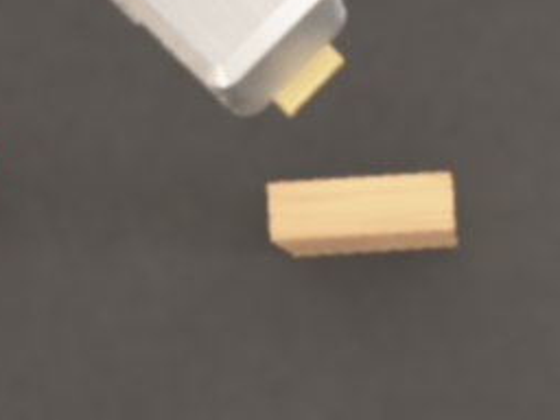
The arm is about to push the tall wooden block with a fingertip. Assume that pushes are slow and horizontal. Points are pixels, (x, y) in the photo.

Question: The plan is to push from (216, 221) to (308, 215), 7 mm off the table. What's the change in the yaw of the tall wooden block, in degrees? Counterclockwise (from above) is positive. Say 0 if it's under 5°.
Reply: 0
